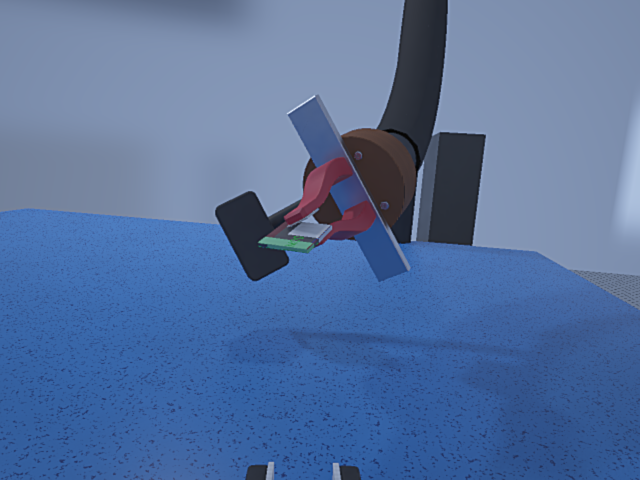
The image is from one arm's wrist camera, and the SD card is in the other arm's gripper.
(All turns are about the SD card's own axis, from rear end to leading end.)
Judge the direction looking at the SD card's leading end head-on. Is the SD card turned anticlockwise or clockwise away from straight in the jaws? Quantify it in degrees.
31° clockwise
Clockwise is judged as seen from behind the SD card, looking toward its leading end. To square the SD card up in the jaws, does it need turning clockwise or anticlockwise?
Clockwise
